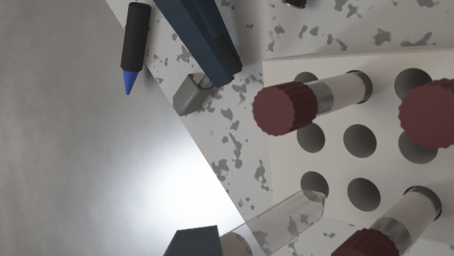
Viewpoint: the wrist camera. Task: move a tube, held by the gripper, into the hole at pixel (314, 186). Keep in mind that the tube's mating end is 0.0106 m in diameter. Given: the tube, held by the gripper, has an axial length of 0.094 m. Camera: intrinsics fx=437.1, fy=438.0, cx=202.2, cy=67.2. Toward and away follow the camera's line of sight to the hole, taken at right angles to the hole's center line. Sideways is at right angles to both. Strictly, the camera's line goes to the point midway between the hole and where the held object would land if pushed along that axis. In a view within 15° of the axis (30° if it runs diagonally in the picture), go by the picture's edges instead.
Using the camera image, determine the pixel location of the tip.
(322, 196)

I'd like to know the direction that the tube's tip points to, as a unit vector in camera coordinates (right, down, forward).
[0.67, -0.09, 0.74]

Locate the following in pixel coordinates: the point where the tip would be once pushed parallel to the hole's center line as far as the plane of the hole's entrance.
(344, 182)

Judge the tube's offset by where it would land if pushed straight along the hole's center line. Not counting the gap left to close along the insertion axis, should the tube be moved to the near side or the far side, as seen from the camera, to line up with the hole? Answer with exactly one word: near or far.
far

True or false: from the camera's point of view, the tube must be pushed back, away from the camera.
True

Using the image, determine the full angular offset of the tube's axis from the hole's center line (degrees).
0°
